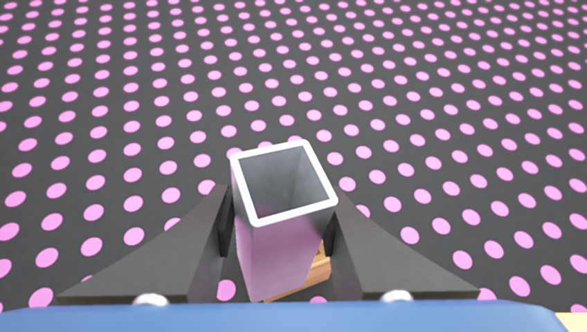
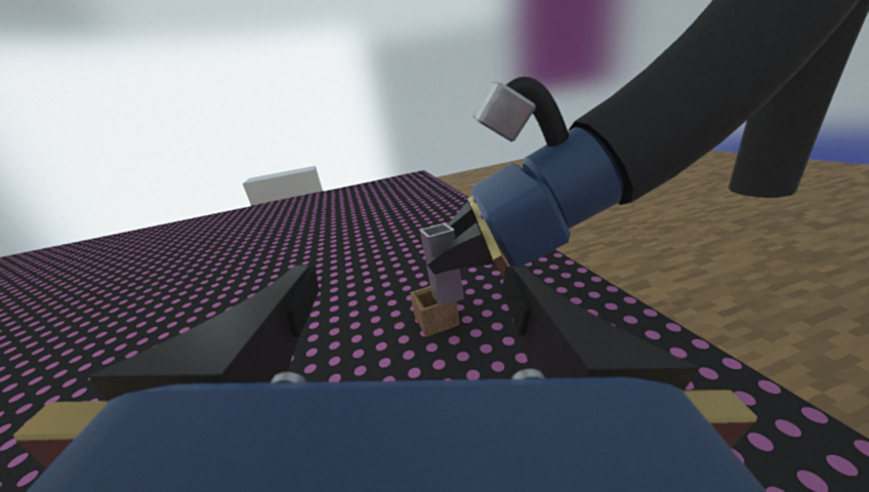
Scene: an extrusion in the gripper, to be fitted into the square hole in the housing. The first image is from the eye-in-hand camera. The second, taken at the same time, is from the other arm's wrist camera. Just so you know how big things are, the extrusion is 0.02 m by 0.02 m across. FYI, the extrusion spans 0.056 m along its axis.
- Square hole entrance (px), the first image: [287, 237]
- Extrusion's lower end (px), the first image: [270, 267]
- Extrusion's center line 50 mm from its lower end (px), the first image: [280, 193]
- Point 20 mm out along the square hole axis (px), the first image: [288, 213]
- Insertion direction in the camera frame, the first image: [-0.05, 0.60, 0.80]
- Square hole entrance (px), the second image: [432, 295]
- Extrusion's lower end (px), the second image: [447, 296]
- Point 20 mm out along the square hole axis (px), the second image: [428, 274]
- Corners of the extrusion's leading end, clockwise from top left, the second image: [431, 295], [454, 287], [464, 298], [440, 306]
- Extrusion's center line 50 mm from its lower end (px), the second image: [437, 237]
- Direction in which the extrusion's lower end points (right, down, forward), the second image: [0.17, 0.92, 0.36]
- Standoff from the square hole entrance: 1.5 mm
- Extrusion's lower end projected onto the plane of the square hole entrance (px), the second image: [448, 298]
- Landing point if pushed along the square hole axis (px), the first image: [270, 268]
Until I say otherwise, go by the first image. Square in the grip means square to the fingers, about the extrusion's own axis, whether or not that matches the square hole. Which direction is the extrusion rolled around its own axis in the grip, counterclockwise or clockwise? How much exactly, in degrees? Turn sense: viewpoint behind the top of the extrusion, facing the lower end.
Counterclockwise, 19°
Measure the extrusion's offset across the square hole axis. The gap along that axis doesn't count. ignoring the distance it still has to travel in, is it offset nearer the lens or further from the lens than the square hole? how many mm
nearer the lens, 12.6 mm
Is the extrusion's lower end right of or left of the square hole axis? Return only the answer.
Left
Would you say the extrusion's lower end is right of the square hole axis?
No
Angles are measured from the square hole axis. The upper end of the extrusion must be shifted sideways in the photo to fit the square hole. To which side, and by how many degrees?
Left, 4°
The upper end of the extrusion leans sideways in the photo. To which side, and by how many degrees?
Right, 4°
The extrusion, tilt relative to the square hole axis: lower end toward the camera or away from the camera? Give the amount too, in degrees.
Toward, 1°
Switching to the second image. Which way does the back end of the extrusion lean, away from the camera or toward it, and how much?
Away from the camera, 4 degrees.
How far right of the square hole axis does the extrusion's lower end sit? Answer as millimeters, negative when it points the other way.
12.1
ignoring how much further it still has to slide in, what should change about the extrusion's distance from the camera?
make it farther
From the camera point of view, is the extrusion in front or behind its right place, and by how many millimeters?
In front, 7.1 mm
